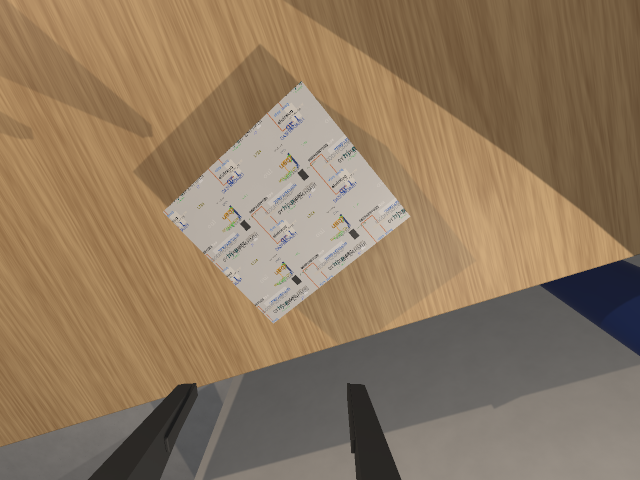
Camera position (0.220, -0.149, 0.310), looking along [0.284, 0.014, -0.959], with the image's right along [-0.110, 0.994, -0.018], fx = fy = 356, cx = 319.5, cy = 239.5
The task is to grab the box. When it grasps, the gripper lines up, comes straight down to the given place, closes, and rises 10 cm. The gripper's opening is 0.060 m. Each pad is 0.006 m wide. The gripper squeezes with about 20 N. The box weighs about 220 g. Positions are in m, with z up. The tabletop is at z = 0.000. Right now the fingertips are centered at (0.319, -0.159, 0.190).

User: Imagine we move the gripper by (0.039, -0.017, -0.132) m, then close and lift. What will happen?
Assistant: The fingers miss it, and close on air.

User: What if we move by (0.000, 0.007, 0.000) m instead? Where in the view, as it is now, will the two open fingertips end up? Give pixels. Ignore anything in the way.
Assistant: (214, 390) and (364, 390)

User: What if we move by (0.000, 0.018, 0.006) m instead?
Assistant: (238, 404) and (394, 404)

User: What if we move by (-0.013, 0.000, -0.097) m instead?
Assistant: (249, 271) and (341, 270)

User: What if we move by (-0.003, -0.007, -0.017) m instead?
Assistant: (195, 355) and (330, 355)

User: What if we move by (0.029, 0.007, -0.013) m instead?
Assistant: (221, 423) and (351, 423)

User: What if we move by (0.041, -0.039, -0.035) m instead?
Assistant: (144, 400) and (258, 400)

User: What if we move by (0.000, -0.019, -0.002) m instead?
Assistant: (151, 380) and (298, 380)
